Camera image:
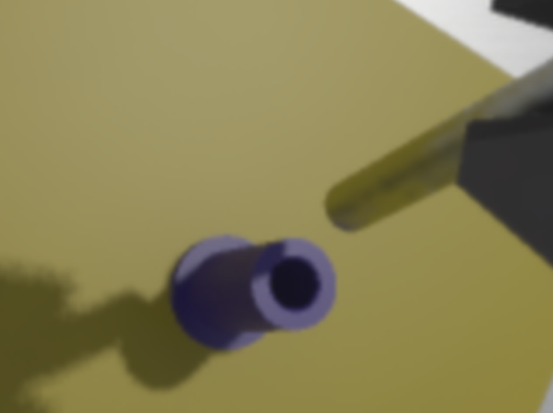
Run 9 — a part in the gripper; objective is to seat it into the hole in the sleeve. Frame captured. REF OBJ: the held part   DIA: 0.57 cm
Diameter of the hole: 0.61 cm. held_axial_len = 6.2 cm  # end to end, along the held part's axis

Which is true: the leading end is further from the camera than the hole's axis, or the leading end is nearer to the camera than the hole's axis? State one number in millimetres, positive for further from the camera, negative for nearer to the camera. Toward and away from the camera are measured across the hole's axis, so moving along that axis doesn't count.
2.2

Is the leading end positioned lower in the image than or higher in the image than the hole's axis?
Higher

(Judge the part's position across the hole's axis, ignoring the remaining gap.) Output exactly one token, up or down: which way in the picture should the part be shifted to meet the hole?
down

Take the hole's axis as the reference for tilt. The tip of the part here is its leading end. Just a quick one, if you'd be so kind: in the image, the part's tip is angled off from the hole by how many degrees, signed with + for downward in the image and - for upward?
+8°

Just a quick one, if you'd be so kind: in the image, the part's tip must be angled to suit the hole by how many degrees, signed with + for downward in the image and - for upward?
-8°
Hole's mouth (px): [295, 283]
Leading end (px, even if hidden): [346, 208]
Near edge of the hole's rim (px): [271, 288]
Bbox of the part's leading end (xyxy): [327, 188, 365, 228]
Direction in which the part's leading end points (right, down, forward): [-0.27, 0.25, 0.93]
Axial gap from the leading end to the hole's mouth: 11.4 mm
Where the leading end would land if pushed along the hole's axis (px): [300, 218]
